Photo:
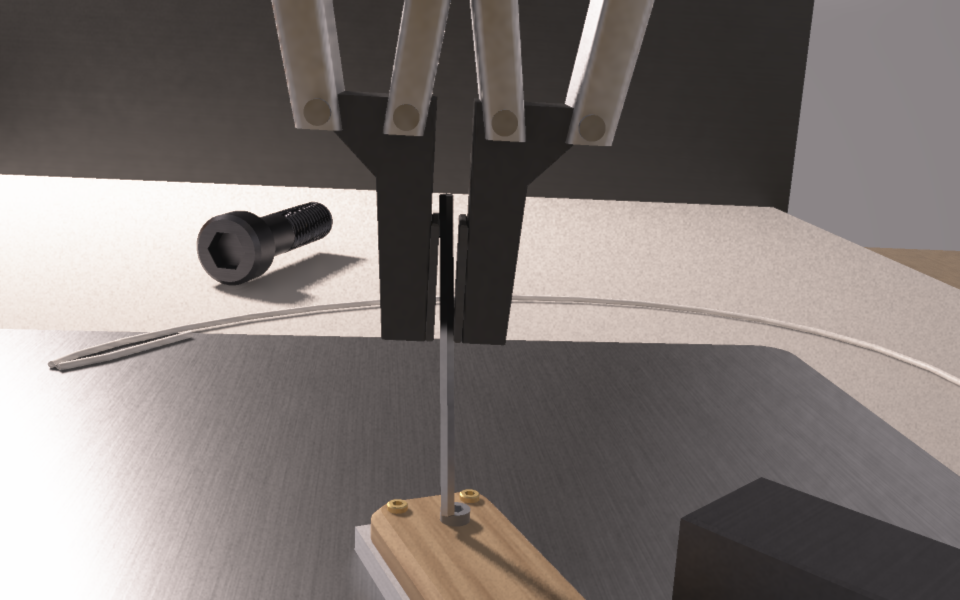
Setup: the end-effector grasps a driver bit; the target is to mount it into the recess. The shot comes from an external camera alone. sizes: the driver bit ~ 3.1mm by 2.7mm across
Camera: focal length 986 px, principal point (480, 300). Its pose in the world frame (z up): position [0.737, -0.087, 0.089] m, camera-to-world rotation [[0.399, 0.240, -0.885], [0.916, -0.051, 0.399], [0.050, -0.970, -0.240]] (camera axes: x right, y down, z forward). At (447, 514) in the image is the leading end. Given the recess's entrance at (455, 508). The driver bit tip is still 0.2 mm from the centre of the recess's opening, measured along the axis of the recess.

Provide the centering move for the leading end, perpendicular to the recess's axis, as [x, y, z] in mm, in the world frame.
[-2.2, 2.6, 0.0]

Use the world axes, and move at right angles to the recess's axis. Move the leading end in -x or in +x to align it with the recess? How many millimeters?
2.2 mm -x

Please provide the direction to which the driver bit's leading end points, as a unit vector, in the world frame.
[0.06, 0.03, -1.00]

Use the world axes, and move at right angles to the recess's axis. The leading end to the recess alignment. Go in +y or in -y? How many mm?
2.6 mm +y

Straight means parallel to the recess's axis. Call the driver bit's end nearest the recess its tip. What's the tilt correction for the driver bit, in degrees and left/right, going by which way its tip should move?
3° left

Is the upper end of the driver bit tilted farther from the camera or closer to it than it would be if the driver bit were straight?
farther

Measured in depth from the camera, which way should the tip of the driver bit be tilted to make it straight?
Away from the camera

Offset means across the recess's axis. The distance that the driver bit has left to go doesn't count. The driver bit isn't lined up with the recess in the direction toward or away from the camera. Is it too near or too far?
Too near

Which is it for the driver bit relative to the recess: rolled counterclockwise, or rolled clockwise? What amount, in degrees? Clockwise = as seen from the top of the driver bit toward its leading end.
Unclear from this view: somewhere between 45° clockwise and 14° clockwise. A closer look or another angle would help.
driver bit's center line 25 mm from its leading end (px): (447, 391)
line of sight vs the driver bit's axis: 66°
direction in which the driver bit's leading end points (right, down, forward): [0.00, 0.98, 0.20]
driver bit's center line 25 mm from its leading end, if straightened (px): (453, 393)
